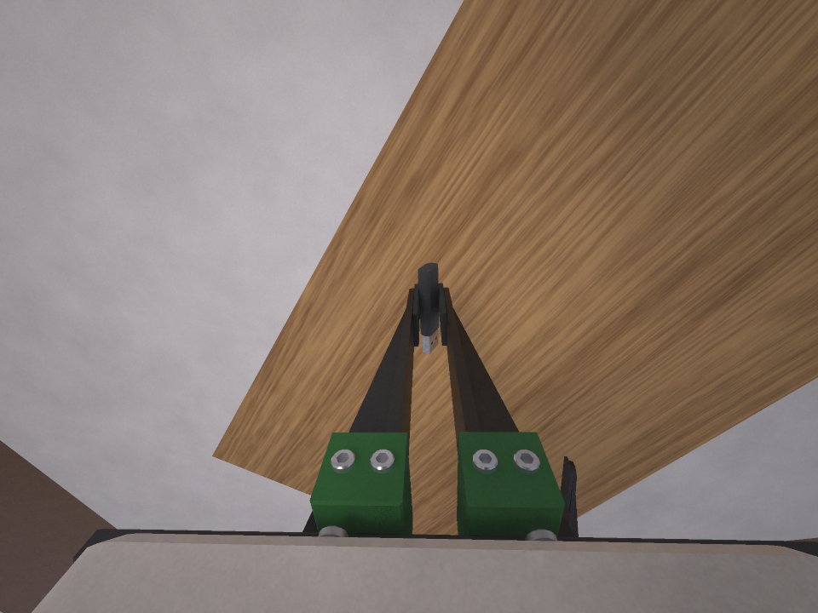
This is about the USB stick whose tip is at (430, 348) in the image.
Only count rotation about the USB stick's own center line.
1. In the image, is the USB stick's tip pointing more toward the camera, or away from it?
away
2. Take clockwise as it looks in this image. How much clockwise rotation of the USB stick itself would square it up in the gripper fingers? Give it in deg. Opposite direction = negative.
-26
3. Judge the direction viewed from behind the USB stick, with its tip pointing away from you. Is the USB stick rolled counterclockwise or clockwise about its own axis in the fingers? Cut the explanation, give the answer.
clockwise
